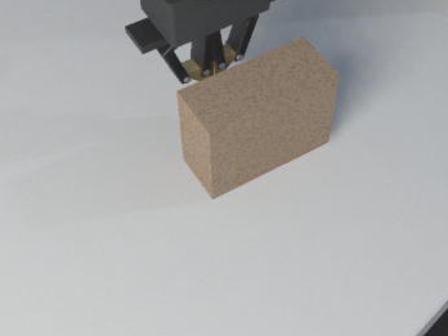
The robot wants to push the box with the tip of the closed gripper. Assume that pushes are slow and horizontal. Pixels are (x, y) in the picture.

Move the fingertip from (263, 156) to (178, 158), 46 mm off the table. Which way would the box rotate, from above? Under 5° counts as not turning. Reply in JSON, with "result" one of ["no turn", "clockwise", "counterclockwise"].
{"result": "clockwise"}
